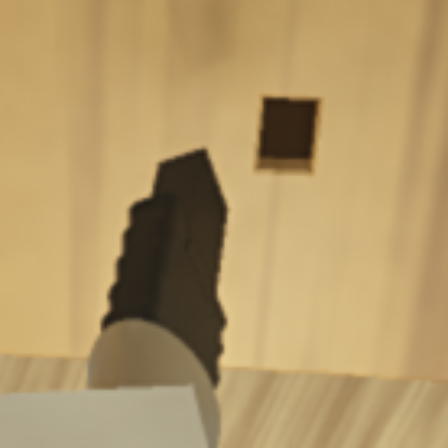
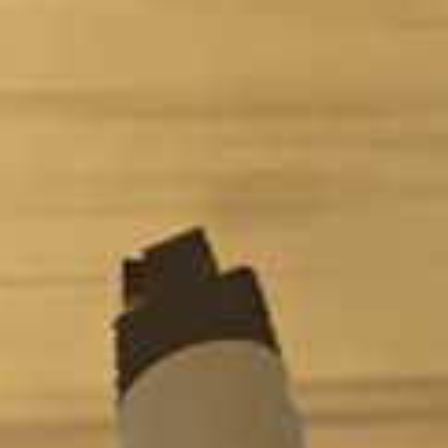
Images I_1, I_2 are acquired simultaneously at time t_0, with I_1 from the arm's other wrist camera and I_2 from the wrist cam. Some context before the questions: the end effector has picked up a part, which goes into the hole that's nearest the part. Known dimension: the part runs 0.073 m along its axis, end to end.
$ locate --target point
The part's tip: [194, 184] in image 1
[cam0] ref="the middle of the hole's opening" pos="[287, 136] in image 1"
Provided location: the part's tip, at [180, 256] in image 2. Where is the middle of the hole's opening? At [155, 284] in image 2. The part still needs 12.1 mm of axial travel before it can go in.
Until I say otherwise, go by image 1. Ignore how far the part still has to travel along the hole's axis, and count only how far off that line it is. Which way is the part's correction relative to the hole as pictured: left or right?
Right
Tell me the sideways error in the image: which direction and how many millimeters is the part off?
Left, 6.8 mm
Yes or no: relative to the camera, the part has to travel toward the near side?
No
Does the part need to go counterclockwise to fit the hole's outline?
No
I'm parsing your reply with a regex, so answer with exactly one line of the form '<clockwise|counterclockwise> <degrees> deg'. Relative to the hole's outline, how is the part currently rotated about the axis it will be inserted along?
counterclockwise 23 deg
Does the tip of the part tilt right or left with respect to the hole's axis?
right
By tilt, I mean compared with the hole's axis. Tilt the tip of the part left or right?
Left
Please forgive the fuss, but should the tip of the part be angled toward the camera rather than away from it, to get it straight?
No
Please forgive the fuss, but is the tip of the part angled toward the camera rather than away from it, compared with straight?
Yes
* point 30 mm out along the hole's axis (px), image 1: [290, 308]
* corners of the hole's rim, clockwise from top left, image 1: [263, 98], [319, 100], [311, 172], [256, 170]
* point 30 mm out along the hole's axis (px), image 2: [205, 447]
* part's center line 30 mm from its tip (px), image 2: [206, 418]
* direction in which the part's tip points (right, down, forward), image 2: [-0.02, -0.06, 1.00]
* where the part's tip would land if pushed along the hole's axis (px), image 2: [162, 207]
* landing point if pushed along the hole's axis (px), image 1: [201, 125]
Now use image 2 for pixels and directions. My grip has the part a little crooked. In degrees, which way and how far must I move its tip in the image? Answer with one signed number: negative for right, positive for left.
4°
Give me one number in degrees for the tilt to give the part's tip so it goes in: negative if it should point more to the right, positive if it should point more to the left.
+4°
